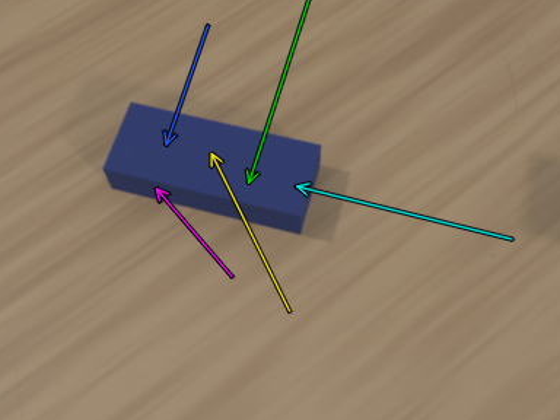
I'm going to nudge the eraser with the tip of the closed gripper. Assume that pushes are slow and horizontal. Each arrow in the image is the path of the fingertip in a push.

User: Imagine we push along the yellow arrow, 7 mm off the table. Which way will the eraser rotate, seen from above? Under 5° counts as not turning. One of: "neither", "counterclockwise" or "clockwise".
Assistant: counterclockwise
